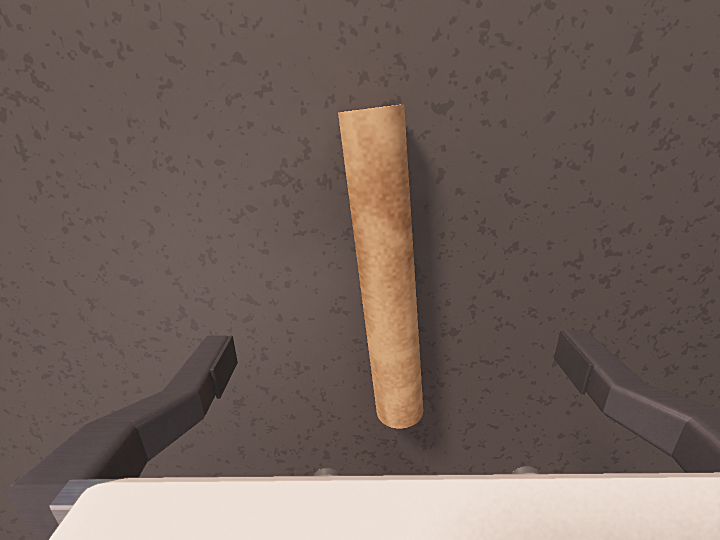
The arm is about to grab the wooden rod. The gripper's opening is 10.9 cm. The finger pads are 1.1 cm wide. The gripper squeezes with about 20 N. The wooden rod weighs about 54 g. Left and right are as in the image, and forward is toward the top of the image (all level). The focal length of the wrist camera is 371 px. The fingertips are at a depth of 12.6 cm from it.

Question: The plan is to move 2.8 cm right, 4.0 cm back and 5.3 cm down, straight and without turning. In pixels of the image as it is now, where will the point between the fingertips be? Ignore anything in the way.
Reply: (438, 350)

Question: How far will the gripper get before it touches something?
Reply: All the way
